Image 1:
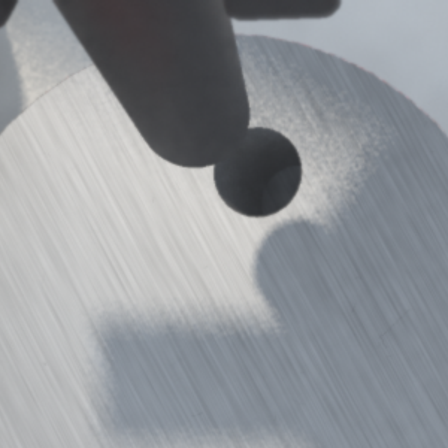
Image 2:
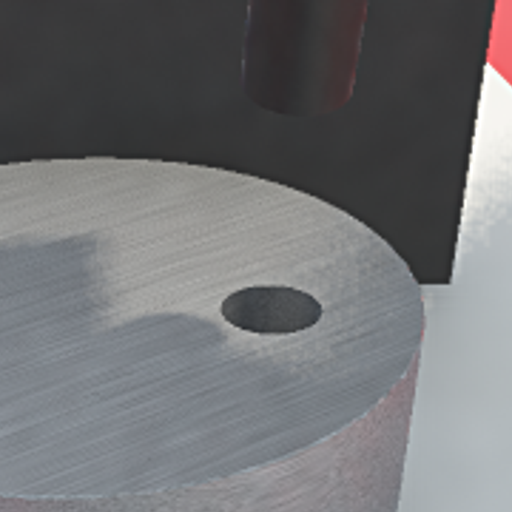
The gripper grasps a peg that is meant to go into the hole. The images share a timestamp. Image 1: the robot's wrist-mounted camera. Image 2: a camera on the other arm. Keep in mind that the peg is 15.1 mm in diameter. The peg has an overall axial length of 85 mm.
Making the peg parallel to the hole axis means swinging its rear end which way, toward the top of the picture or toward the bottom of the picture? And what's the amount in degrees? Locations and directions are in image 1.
2° down
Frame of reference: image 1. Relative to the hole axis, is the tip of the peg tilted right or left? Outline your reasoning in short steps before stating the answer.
Tip at (193, 112)
30 mm back along its center line: (158, 29)
If it were straight, that would be at (97, 37)
The difference has a component of 58.5 px right
At about 9.35 px/mm, that's 58.5 / 9.35 = 6.3 mm
Its rear end leans asin(6.3 / 30) = 12° that way, so its tip points left
Answer: Left
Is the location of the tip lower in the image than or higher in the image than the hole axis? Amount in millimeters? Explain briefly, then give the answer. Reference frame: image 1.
Tip at (193, 112), hole at (257, 172)
Gap along the axis ≈ 33.0 mm
Pushed straight in, it lands at (258, 163)
Its miss has a component of 8.8 px toward the top of the picture
Scale that way ≈ 5.91 px/mm
Offset = 8.8 / 5.91 = 1.5 mm
Answer: 1.5 mm higher
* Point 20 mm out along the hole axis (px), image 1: (221, 145)
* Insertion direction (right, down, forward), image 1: [0.09, 0.00, 1.00]
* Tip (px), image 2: (296, 83)
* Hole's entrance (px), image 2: (271, 309)
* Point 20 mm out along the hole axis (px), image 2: (279, 179)
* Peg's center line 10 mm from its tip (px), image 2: (306, 11)
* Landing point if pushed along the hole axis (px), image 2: (281, 309)
